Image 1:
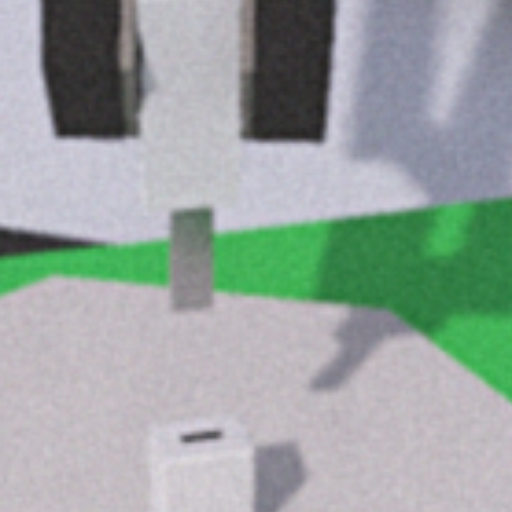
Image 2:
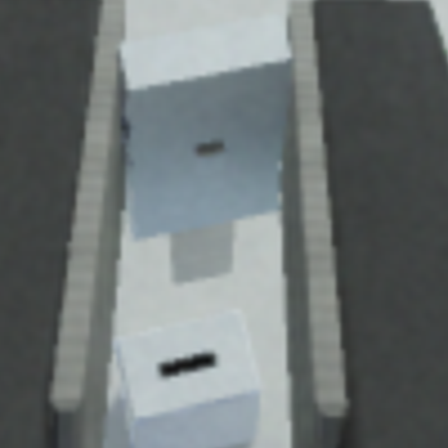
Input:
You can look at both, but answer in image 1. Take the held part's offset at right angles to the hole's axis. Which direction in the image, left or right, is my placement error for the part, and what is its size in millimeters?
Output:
Left, 1 mm

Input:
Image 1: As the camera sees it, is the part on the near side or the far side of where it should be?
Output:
the near side

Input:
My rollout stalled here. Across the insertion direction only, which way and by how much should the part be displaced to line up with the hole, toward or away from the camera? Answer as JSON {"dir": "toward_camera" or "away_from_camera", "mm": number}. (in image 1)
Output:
{"dir": "away_from_camera", "mm": 1}

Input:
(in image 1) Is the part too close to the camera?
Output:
Yes.

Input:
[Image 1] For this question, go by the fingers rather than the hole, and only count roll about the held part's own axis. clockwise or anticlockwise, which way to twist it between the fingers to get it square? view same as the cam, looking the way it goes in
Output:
clockwise
